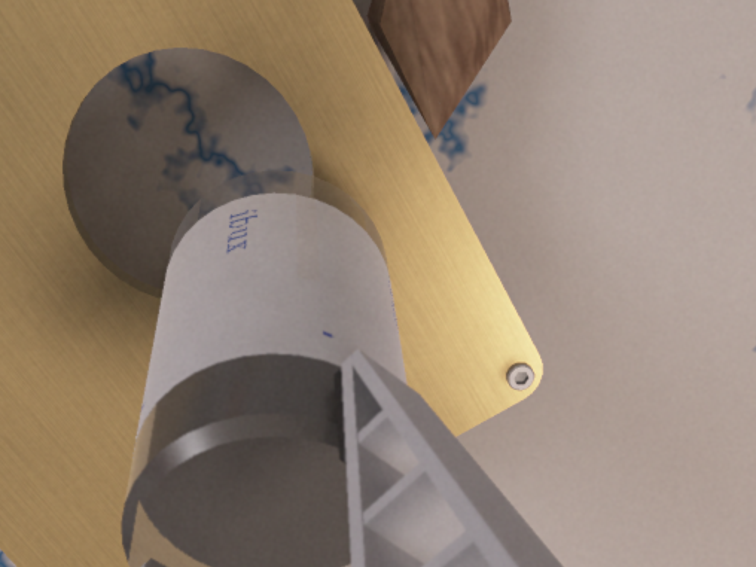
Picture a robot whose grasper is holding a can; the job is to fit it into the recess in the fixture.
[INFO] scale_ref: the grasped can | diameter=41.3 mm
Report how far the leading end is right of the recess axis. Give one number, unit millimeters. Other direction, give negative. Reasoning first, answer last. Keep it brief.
Leading end at (278, 271), recess at (189, 183)
Gap along the axis ≈ 6.2 mm
Pushed straight in, it lands at (277, 262)
Its miss has a component of 84.1 px right
Scale that way ≈ 5.24 px/mm
Offset = 84.1 / 5.24 = 16.0 mm
So: +16.0

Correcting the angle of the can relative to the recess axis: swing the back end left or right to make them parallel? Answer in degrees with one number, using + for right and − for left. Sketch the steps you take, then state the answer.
Leading end at (278, 271)
50 mm back along its center line: (277, 423)
If it were straight, that would be at (289, 371)
The difference has a component of 13.5 px left
At about 6.58 px/mm, that's 13.5 / 6.58 = 2.1 mm
Its back end leans asin(2.1 / 50) = 2° that way, so its leading end points right
So: +2

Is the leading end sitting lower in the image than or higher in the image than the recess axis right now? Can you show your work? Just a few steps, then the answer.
Leading end at (278, 271), recess at (189, 183)
Gap along the axis ≈ 6.2 mm
Pushed straight in, it lands at (277, 262)
Its miss has a component of 80.9 px down in the image
Scale that way ≈ 5.26 px/mm
Offset = 80.9 / 5.26 = 15.4 mm
So: lower

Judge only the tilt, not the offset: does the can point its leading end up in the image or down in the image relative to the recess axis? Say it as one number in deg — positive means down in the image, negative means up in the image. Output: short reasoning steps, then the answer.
Leading end at (278, 271)
50 mm back along its center line: (277, 423)
If it were straight, that would be at (289, 371)
The difference has a component of 53.6 px down in the image
At about 6.07 px/mm, that's 53.6 / 6.07 = 8.8 mm
Its back end leans asin(8.8 / 50) = 10° that way, so its leading end points up in the image
So: -10
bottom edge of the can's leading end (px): (281, 355)
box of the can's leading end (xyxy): [180, 177, 375, 355]
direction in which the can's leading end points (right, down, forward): [-0.04, -0.65, 0.76]
